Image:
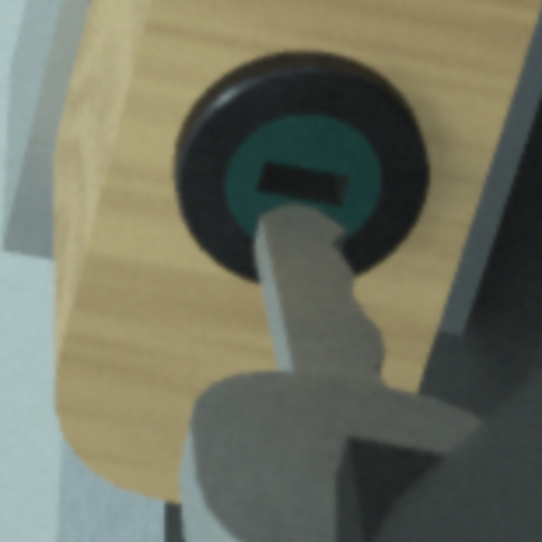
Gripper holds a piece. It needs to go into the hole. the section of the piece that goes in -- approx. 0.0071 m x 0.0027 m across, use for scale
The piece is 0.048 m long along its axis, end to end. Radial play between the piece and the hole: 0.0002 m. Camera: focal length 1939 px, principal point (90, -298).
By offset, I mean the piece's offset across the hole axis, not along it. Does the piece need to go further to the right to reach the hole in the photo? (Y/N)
Y
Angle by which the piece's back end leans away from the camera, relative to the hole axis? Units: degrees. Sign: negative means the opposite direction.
-6
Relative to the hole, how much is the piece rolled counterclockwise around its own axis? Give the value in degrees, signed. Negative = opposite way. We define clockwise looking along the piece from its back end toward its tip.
2
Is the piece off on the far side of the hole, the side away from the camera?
No
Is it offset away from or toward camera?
Toward
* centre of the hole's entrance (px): (303, 183)
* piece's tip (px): (298, 221)
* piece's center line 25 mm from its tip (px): (341, 395)
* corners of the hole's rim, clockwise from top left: (264, 159), (351, 176), (341, 207), (255, 190)
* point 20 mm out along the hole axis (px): (336, 329)
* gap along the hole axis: 10.0 mm
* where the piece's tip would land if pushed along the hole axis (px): (284, 154)
